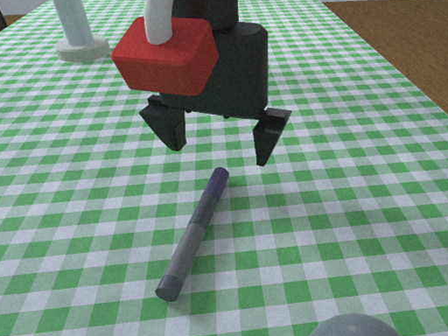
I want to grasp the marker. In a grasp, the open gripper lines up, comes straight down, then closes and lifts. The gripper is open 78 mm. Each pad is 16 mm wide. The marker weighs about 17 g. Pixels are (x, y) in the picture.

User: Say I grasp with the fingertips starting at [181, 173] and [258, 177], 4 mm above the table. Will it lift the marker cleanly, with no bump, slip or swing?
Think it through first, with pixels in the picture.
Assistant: Way in: clear.
The fingers overlap it by 13 mm from their tips.
Width at the pads: 15 mm
Once gripped, the pads press on it head-on.
Weight: about 17 g
Center of mass: [198, 223], 68 mm horizontally from the middle of where it's gripped
The pads can hold that.
Answer: Yes
